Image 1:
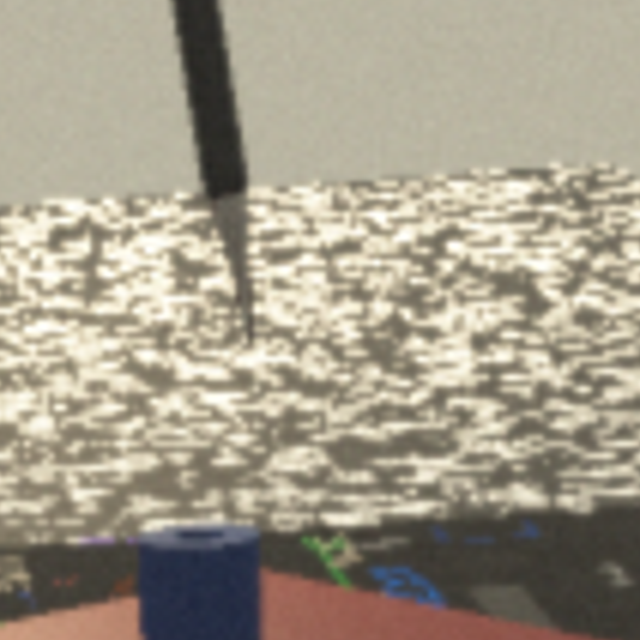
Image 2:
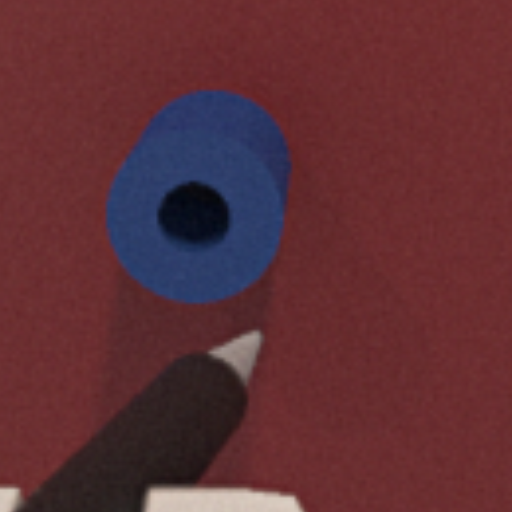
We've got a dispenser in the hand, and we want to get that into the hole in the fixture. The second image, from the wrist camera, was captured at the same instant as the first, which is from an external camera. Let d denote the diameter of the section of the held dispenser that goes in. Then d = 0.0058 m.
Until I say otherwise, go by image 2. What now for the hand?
Tilt the dispenser's tail end 6.7 deg right and 6.6 deg down in the image, pivoting on its leading end. Shift the dispenser 0.0081 m left and 0.0042 m up in the image. Then guide it straight in.
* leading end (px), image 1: (253, 348)
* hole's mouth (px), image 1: (198, 534)
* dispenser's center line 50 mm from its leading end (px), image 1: (198, 21)
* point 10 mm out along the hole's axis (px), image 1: (197, 471)
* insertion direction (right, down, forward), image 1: [0.07, 0.94, 0.32]
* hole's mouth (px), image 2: (194, 217)
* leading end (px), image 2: (255, 337)
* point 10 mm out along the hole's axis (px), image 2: (185, 240)
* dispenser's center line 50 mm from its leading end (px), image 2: (120, 489)
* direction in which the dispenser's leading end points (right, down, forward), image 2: [0.13, -0.12, 0.98]
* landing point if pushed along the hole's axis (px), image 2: (269, 255)
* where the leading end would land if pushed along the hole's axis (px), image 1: (256, 534)

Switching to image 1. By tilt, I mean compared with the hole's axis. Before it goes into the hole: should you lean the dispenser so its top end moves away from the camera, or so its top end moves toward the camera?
toward

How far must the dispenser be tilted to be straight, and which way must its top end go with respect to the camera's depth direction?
4.5 degrees, top end toward the camera
